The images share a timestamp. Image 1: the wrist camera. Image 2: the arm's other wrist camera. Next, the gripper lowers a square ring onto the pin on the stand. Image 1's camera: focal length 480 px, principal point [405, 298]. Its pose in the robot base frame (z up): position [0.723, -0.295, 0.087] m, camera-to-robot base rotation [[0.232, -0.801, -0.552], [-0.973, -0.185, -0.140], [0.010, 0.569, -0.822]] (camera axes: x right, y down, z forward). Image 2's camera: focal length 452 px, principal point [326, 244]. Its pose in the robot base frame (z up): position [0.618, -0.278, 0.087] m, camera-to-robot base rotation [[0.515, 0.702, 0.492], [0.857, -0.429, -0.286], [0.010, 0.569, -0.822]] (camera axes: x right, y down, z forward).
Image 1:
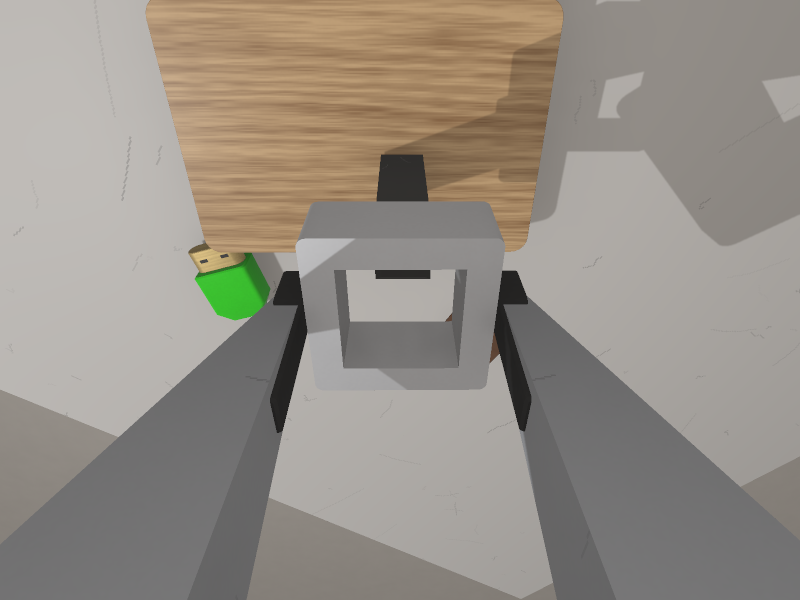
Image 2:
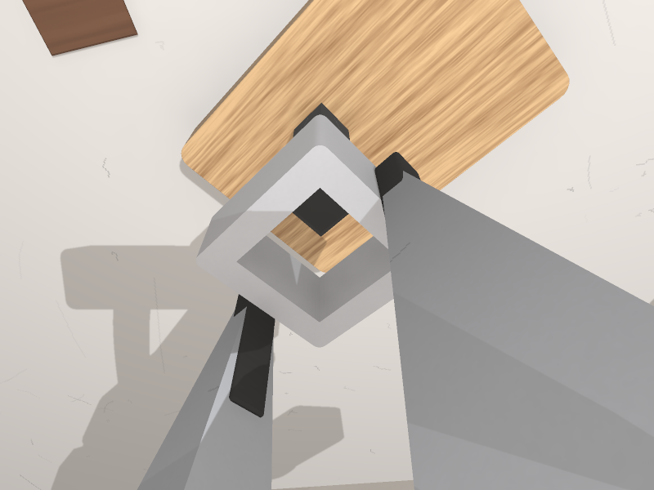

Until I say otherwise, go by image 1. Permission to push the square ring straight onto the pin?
Yes. It's lined up and straight, so guide it straight on.
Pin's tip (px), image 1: [402, 258]
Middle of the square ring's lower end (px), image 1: [400, 278]
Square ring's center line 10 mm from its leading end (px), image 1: [400, 303]
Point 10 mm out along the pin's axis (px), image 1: [403, 280]
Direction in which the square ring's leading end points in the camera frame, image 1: [-0.01, -0.57, 0.82]
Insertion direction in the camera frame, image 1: [-0.01, -0.57, 0.82]
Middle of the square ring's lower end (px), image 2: [319, 220]
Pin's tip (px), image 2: [321, 208]
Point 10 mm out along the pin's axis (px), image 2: [321, 229]
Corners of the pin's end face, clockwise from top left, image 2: [291, 208], [321, 182], [350, 208], [321, 233]
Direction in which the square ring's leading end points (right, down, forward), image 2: [-0.01, -0.57, 0.82]
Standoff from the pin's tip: 7.5 mm
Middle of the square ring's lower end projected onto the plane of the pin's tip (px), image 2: [320, 204]
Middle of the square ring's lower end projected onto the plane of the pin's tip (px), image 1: [400, 261]
